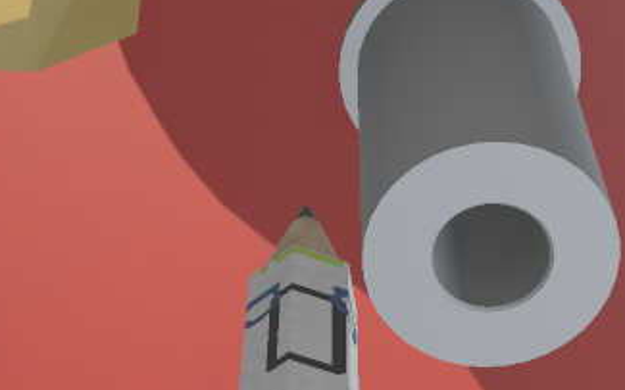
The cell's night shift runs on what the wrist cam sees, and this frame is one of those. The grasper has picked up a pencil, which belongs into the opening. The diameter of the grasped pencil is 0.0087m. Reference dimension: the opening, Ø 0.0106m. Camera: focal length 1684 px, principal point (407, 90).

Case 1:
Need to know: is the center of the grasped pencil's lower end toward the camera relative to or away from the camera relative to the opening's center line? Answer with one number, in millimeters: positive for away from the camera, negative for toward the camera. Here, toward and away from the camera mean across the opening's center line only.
-9.2
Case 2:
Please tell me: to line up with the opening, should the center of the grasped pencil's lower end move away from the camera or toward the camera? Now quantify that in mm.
Away, 9.2 mm
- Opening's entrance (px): (491, 257)
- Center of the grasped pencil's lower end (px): (306, 211)
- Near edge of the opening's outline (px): (489, 205)
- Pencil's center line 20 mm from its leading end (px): (301, 343)
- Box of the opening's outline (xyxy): [431, 205, 550, 308]
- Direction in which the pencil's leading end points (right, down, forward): [-0.04, -0.41, 0.91]
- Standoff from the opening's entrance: 6.0 mm
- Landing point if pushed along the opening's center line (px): (307, 178)
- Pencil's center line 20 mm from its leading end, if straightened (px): (301, 343)
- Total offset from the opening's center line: 18.0 mm
